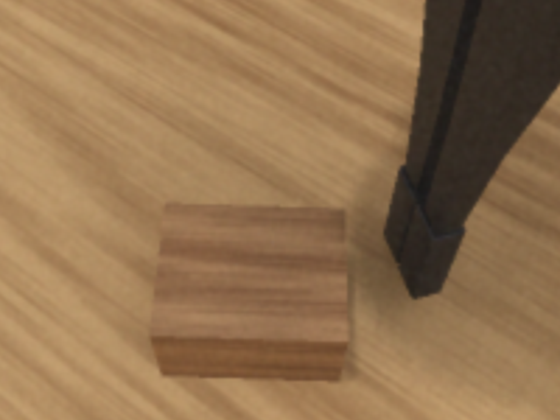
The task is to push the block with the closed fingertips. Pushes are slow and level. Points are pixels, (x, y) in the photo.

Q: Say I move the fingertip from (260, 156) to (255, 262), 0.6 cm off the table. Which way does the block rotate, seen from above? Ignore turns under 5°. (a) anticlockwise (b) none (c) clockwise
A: b
